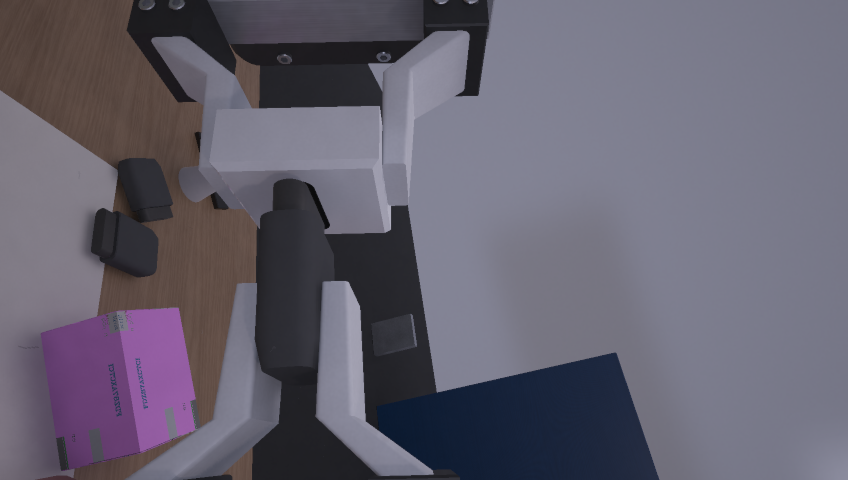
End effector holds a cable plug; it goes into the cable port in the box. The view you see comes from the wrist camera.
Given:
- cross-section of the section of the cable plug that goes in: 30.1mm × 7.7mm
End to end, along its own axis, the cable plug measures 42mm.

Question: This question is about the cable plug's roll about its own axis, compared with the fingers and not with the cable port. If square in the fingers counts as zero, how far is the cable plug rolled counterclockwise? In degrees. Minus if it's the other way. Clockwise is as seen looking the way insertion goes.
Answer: 0

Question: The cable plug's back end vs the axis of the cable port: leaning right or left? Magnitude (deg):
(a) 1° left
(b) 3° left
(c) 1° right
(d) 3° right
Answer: d

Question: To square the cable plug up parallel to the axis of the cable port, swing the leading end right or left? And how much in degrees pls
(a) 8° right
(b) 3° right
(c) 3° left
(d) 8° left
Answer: b

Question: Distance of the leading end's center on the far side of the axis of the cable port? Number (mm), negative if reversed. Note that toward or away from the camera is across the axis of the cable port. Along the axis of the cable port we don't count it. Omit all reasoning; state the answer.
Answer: -6.6

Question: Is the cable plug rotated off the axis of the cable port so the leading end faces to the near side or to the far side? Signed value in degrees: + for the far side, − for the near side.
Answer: 1

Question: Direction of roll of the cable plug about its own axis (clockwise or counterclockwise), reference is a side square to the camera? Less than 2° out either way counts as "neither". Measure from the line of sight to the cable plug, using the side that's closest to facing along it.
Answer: counterclockwise

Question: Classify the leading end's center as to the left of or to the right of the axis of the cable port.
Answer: left

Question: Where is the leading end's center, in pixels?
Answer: [301, 207]

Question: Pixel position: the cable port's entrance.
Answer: [307, 207]

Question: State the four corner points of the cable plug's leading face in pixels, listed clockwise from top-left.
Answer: [269, 179], [303, 177], [326, 229], [299, 231]

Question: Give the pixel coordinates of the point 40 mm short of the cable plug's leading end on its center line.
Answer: [298, 368]

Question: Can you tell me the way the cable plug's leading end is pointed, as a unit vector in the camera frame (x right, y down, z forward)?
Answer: [-0.07, -0.92, 0.38]

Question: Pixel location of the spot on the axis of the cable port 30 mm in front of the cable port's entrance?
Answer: [299, 318]

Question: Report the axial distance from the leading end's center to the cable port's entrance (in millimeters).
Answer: 3.0 mm

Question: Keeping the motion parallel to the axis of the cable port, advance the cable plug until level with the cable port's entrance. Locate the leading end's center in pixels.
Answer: [301, 196]

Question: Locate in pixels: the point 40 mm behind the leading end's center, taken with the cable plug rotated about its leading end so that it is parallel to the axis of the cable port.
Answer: [289, 368]
